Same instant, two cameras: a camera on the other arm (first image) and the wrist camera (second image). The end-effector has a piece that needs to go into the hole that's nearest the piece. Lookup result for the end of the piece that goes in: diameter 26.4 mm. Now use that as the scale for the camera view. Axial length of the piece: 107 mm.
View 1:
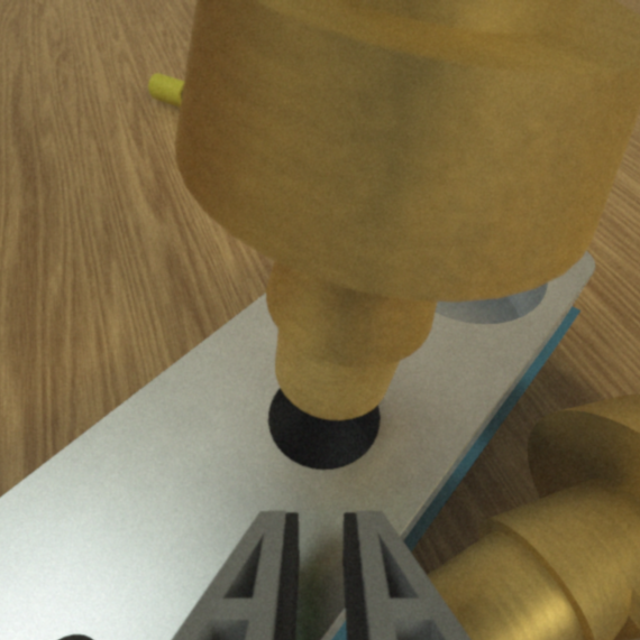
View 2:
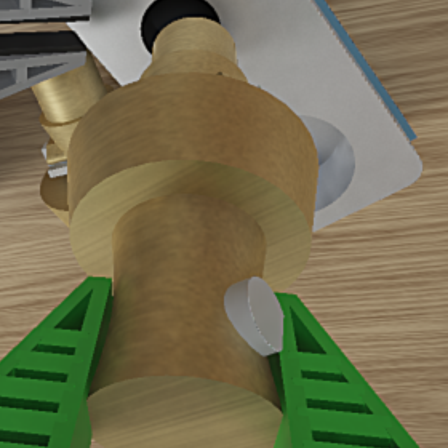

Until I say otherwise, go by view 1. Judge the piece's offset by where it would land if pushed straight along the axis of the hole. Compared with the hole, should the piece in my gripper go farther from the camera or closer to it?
It should go closer to the camera.
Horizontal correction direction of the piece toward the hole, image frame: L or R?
L
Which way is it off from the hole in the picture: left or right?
Right
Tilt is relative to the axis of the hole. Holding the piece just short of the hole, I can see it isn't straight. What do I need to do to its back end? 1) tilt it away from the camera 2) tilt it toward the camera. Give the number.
2
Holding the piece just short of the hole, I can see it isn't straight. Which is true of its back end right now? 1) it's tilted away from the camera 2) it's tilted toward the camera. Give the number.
1
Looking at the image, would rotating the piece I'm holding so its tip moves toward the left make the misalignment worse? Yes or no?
Yes
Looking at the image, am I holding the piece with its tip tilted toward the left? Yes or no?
Yes
